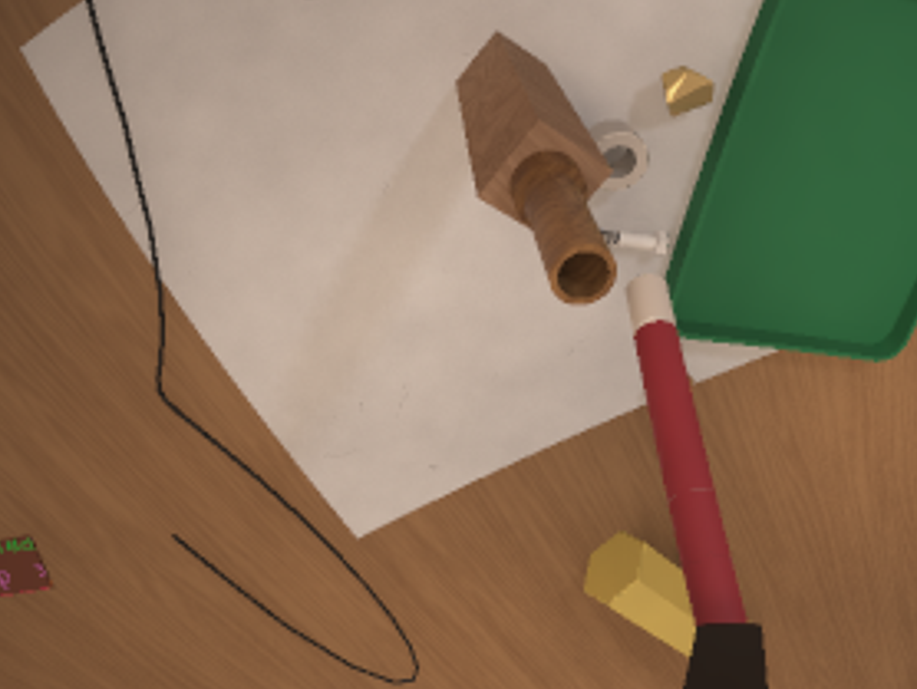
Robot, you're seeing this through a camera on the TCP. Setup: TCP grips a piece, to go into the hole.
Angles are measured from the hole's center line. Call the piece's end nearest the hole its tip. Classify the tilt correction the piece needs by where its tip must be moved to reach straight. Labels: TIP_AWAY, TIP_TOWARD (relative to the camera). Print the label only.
TIP_AWAY
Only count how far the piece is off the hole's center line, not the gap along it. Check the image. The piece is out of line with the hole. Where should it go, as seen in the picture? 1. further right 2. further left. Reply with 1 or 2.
2
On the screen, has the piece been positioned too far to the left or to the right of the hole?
It has been positioned too far to the right.
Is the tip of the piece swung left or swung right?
It's swung right.
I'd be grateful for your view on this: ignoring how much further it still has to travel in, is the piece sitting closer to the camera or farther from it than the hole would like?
farther
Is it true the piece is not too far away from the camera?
No
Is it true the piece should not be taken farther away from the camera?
Yes
